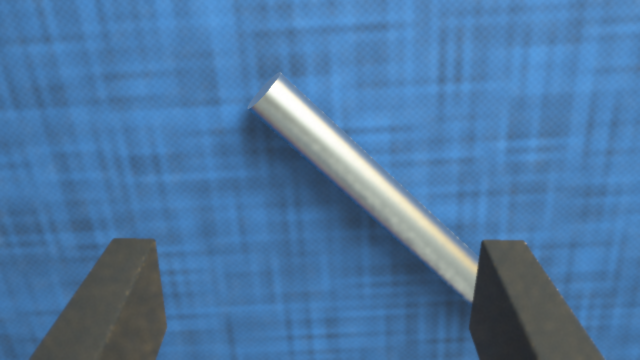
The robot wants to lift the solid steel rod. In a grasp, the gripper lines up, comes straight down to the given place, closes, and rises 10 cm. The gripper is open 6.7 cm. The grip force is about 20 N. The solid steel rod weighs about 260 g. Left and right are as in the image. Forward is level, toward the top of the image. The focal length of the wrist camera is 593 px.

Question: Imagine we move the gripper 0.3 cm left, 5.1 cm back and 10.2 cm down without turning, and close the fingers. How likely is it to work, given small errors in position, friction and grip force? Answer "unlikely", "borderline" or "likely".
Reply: unlikely

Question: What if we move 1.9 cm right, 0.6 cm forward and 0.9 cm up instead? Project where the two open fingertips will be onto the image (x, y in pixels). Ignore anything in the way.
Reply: (243, 289) and (586, 290)

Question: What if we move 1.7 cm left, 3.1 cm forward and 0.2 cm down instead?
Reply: (59, 148) and (403, 149)

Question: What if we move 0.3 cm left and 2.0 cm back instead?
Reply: (158, 357) and (450, 358)

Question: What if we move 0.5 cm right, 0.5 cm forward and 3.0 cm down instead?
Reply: (205, 197) and (467, 198)
